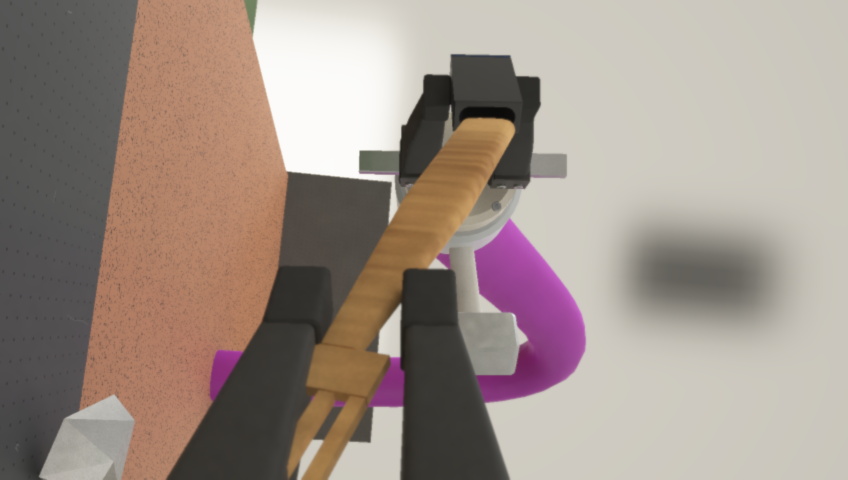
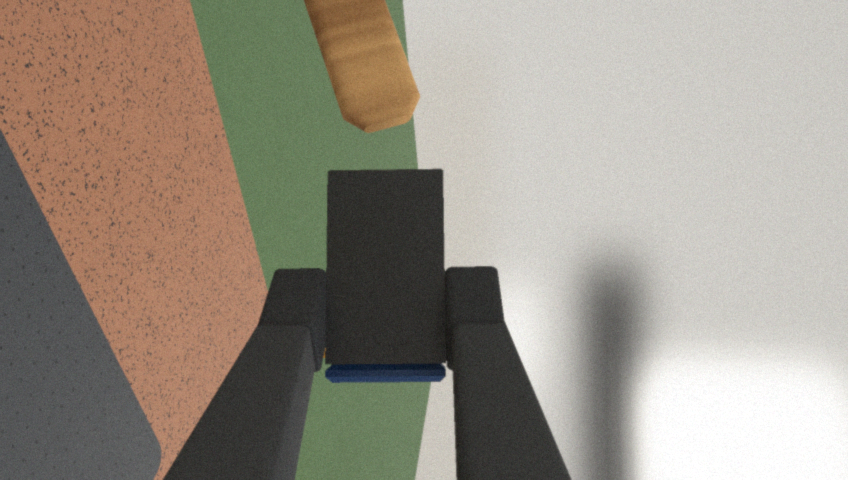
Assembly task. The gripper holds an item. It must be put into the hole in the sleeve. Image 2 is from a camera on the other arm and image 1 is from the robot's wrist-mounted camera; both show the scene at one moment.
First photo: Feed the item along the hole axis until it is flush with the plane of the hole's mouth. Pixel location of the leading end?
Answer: (487, 106)

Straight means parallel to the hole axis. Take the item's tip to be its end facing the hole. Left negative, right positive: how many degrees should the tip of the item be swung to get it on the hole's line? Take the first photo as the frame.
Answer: -16.3°

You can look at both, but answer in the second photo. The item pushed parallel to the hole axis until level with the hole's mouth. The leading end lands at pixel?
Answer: (387, 180)

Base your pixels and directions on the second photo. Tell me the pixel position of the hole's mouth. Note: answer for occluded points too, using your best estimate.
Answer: (387, 176)

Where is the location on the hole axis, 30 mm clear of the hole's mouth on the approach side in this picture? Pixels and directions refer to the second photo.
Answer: (387, 31)

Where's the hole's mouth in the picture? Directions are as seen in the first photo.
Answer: (487, 117)

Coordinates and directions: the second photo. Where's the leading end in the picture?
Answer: (387, 124)

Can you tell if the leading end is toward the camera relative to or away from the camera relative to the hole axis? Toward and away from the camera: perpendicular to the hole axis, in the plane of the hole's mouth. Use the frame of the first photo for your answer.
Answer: Toward

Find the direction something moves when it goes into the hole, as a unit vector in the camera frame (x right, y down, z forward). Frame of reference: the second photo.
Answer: [0.01, 0.99, -0.14]

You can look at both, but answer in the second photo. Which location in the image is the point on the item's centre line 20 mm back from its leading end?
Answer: (358, 41)

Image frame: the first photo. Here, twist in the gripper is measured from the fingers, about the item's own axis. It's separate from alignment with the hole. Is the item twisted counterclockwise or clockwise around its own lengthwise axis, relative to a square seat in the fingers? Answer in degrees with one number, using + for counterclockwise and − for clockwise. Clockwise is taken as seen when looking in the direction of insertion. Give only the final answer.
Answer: 5.8

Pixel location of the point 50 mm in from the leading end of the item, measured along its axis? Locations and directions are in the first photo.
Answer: (443, 195)

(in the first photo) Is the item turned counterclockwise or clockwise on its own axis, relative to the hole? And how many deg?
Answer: Counterclockwise, 6.8°

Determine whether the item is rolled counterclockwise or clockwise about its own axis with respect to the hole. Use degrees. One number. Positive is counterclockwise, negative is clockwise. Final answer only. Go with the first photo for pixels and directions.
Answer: 6.8

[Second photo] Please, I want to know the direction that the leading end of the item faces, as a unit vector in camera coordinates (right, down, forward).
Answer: [0.32, 0.91, -0.25]

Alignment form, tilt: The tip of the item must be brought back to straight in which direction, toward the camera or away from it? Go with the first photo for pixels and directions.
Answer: The tip must be brought back 10.4° toward the camera.

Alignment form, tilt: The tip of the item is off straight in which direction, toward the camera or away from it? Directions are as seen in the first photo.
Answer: The tip is off straight by 10.4° away from the camera.

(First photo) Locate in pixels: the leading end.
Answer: (490, 124)

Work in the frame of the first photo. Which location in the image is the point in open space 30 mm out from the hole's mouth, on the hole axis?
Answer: (495, 166)

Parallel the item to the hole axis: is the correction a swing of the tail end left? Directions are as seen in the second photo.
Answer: No

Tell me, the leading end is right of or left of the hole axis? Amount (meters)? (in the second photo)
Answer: 0.000 m
